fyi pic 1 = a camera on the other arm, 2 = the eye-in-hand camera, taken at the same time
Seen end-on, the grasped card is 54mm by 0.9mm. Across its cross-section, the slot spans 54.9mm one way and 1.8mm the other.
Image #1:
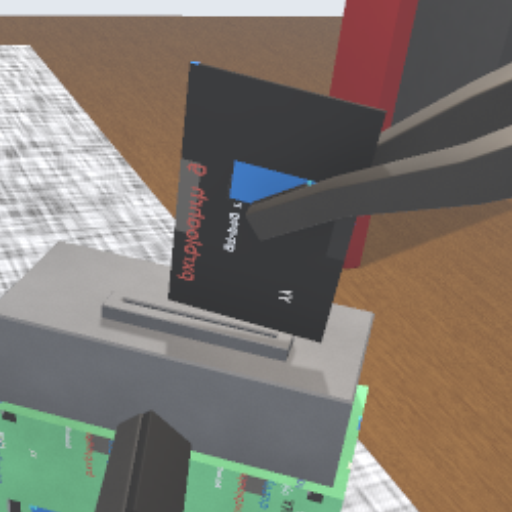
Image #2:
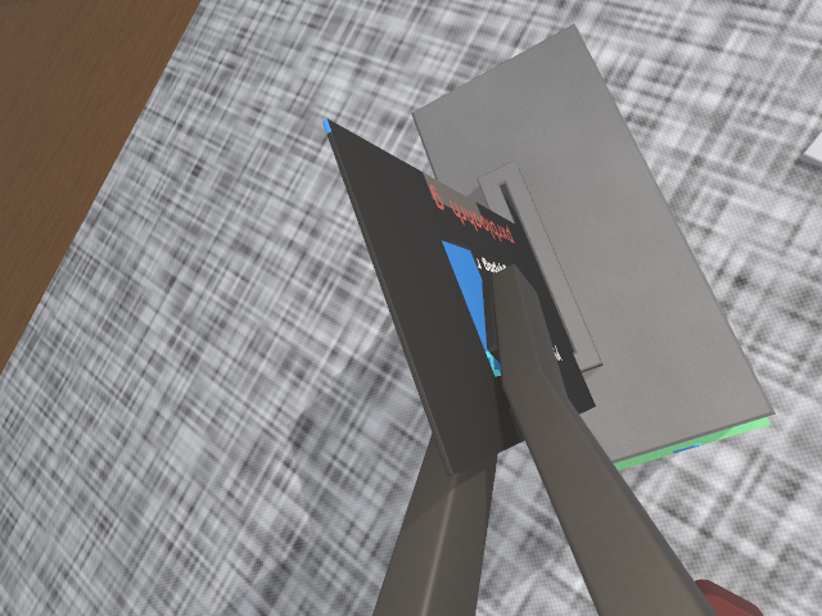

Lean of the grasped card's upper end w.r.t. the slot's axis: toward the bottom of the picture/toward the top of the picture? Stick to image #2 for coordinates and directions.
down

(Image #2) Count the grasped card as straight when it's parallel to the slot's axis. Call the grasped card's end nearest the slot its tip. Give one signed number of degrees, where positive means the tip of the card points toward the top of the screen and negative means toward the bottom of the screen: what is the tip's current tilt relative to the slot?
7

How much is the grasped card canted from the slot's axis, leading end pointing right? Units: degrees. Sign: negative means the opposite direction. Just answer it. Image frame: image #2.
8

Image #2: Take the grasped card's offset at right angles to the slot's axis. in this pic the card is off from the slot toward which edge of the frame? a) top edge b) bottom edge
b

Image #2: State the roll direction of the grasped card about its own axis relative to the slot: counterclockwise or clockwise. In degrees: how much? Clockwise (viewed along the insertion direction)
1° counterclockwise

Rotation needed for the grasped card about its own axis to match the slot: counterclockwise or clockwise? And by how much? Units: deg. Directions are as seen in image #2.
1° clockwise

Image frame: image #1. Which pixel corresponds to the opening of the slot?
[198, 317]

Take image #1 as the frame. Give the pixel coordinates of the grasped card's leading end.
[244, 320]

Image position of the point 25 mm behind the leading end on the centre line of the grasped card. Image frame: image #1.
[254, 263]

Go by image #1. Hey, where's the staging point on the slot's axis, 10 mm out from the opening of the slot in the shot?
[201, 292]

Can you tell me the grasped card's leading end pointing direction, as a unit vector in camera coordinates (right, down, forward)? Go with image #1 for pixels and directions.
[-0.13, 0.70, 0.70]

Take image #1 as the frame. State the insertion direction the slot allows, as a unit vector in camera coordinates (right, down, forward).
[-0.11, 0.82, 0.56]

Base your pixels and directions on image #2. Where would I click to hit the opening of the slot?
[534, 263]

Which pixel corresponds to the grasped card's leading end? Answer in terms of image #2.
[553, 312]

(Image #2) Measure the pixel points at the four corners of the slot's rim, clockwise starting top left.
[499, 186], [504, 183], [573, 349], [567, 352]

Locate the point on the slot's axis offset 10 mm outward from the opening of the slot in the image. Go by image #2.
[528, 254]

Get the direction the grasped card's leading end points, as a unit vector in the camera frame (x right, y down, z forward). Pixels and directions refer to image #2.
[0.50, 0.06, 0.86]

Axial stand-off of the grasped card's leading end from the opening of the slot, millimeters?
2.9 mm

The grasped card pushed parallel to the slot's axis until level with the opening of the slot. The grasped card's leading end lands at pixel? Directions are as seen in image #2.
[554, 314]

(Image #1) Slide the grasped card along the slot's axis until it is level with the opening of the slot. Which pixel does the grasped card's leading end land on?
[243, 327]
